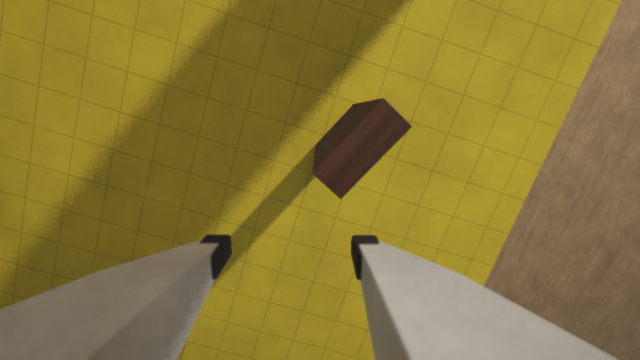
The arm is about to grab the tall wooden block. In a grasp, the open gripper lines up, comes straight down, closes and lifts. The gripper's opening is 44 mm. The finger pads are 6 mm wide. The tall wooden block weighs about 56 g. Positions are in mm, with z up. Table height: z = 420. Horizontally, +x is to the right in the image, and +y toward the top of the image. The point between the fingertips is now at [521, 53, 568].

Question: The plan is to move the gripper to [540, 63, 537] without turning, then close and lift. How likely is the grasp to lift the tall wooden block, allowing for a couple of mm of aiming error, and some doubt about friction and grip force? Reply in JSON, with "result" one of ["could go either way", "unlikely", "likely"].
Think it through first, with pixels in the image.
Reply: Open fingertips: [288, 193] and [384, 194]
Their height above the table: 117 mm
Way in: clear.
The fingers overlap it by 3 mm from their tips.
They meet a corner or a slope.
That's too steep for friction to hold.
Answer: {"result": "unlikely"}

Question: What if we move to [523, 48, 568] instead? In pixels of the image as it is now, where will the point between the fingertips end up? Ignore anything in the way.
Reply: [295, 256]

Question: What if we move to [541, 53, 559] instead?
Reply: [341, 235]
